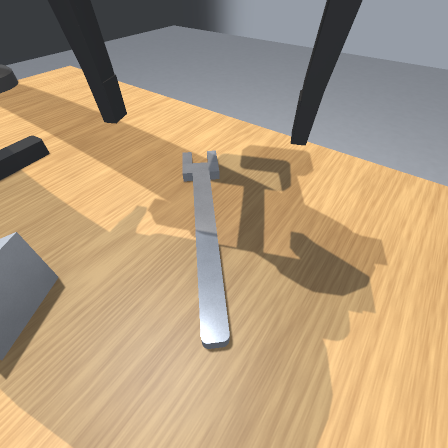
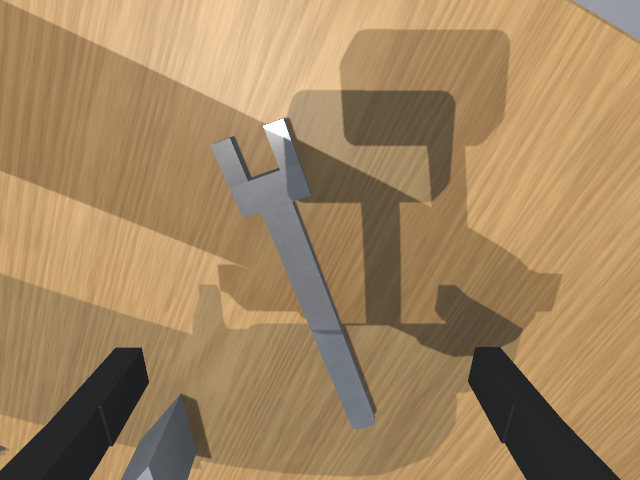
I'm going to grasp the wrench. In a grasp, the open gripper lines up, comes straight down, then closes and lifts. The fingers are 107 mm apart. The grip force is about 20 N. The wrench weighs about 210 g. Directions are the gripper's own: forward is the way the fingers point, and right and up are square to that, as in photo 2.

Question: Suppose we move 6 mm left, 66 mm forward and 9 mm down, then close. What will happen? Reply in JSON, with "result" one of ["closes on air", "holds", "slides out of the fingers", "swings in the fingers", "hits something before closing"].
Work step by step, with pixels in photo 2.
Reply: Open fingertips: (193, 287) and (403, 288)
Their height above the table: 3 mm
Way in: clear.
The fingers overlap it by 6 mm from their tips.
Width at the pads: 19 mm
Once gripped, the pads press on it head-on.
Weight: about 210 g
Center of mass: (311, 288), 1 mm horizontally from the middle of where it's gripped
The pads can hold that.
Answer: {"result": "holds"}

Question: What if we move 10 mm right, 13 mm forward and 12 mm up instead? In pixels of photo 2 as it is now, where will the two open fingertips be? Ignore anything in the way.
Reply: (184, 313) and (489, 313)

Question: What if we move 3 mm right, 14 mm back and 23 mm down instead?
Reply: (147, 455) and (485, 452)

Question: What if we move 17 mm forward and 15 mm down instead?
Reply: (171, 366) and (446, 366)
